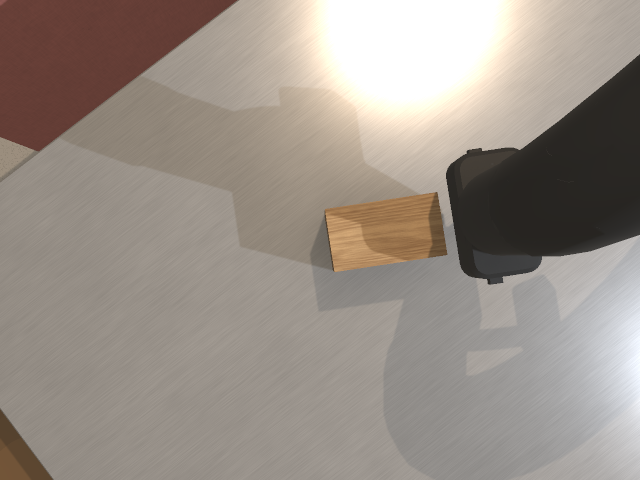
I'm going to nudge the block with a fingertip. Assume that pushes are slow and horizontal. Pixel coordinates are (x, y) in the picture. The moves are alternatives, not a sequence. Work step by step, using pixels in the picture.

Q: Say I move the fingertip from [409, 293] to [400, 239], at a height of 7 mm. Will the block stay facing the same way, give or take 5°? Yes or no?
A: Center of mass: [381, 233]
Looking along the push, its line passes 17 mm right of the center of mass.
Pushing on the right turns it counterclockwise.
Answer: No

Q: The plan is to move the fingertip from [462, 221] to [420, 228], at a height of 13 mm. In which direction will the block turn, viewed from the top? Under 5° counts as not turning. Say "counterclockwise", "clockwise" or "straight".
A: Center of mass: [381, 233]
The line of the push goes through the center of mass.
That leaves almost no lever to turn it.
Answer: straight
